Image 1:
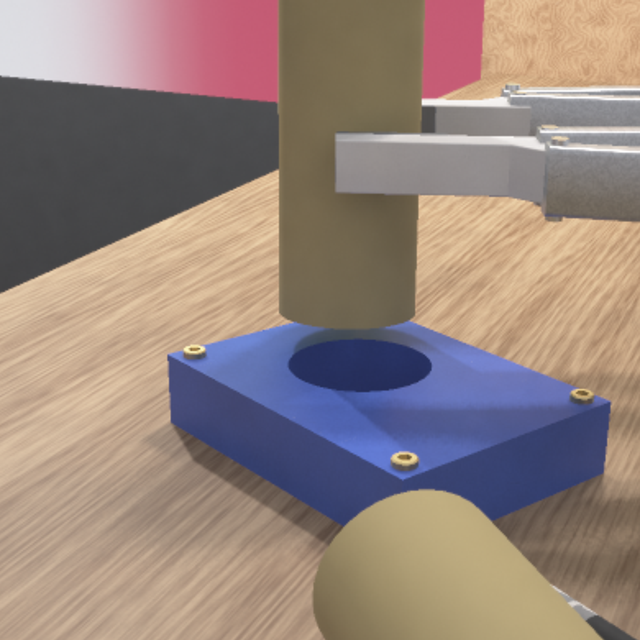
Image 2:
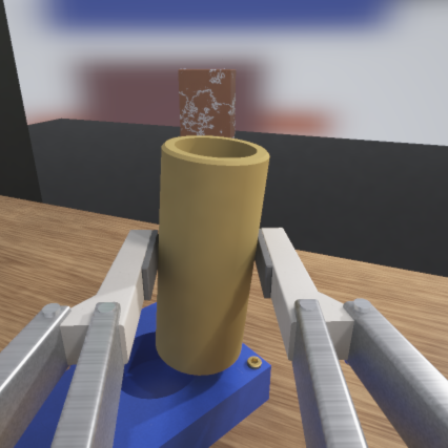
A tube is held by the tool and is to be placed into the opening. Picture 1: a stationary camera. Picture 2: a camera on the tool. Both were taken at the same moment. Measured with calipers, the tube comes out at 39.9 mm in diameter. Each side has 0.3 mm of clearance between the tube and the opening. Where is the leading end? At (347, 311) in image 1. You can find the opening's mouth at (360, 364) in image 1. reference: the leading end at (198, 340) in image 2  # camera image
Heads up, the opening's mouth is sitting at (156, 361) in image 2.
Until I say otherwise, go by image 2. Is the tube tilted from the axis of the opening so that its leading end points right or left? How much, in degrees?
left, 5 deg

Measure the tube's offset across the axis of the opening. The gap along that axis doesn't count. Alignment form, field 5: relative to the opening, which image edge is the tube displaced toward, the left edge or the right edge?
Right edge

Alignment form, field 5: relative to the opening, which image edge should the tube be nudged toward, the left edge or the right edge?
Left edge

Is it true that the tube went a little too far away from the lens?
Yes

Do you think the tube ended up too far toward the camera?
No

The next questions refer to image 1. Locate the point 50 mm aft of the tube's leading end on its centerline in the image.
(349, 138)

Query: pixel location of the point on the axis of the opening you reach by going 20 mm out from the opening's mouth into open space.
(361, 296)

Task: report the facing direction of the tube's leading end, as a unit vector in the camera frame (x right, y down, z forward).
[-0.03, 0.95, 0.31]

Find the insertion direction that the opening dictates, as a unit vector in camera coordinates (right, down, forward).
[-0.03, 0.92, 0.39]

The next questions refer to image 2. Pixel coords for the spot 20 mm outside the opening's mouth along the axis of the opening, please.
(153, 327)

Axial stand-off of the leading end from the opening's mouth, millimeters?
9 mm

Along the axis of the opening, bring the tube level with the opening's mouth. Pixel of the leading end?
(199, 355)

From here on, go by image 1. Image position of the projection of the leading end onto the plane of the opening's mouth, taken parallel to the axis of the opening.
(346, 339)
